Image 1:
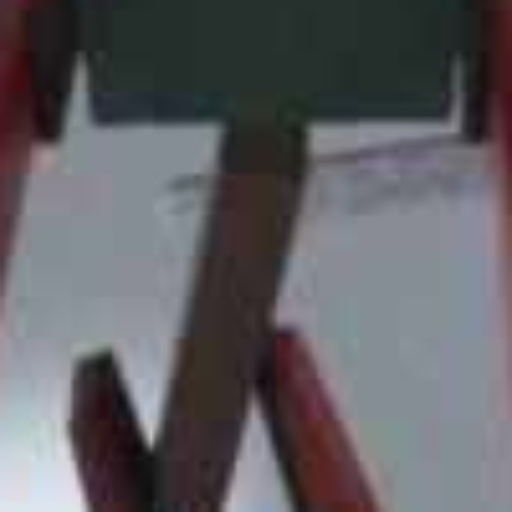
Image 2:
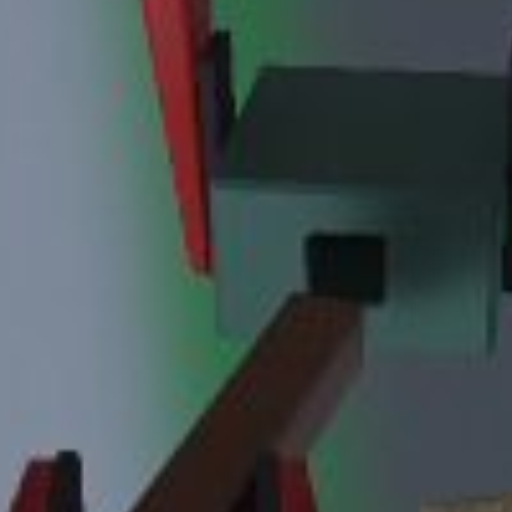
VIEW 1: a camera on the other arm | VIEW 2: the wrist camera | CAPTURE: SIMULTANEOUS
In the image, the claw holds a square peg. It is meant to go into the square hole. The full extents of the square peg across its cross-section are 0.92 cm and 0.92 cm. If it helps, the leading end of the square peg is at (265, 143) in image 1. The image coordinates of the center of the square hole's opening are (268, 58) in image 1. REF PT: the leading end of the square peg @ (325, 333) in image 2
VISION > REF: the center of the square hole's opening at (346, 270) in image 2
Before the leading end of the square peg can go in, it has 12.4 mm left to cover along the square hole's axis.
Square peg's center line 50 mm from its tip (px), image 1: (195, 447)
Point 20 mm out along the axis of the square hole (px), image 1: (273, 205)
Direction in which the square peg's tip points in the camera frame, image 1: [0.20, -0.81, -0.55]
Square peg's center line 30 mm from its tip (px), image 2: (224, 482)
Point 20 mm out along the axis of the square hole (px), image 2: (321, 358)
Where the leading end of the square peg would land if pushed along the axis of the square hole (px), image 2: (341, 280)
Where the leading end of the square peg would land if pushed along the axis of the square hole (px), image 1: (262, 49)
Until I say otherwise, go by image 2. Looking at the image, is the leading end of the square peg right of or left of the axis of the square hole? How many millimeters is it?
Left, 0.3 mm
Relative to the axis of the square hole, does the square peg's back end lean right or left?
Left
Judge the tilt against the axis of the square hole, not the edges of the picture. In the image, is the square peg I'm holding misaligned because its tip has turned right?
Yes
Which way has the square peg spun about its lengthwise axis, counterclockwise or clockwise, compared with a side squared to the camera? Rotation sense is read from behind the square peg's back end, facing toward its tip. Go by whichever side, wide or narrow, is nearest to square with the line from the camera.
Counterclockwise
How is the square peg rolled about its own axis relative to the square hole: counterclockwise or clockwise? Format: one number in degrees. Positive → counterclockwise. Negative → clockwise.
-2
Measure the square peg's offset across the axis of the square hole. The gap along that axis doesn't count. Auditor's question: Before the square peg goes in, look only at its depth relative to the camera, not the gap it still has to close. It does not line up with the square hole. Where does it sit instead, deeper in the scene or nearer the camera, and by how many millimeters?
Deeper in the scene, 1.4 mm
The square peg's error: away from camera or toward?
Away from the camera.
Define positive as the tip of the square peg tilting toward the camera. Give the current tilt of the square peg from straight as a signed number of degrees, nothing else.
4
